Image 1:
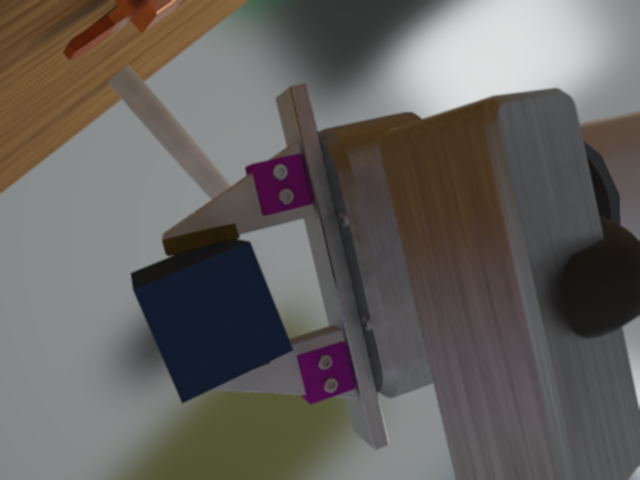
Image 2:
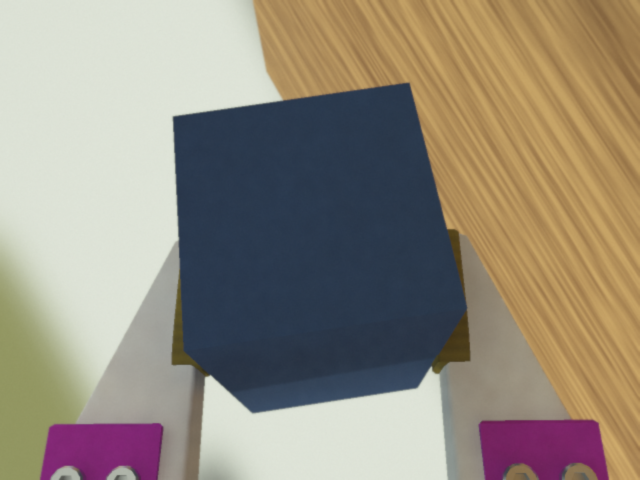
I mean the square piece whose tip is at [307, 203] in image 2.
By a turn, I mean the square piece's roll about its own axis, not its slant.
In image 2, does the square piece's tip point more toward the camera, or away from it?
Toward

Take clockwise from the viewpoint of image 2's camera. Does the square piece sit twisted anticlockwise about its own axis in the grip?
Yes

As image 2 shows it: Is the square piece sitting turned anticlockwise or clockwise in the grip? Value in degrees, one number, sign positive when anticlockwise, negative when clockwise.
8

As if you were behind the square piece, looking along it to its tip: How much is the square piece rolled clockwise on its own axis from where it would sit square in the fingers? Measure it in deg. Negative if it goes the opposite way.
8

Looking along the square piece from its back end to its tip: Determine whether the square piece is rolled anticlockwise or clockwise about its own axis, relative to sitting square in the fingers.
Clockwise
